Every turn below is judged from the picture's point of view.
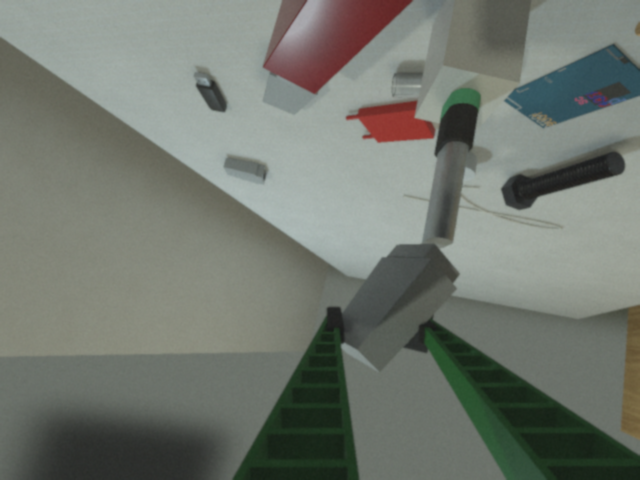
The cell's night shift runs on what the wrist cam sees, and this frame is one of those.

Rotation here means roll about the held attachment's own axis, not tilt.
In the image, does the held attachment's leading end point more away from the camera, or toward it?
Away
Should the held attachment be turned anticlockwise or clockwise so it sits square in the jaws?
Anticlockwise
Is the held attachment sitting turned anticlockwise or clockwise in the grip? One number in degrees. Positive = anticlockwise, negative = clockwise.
-28.8
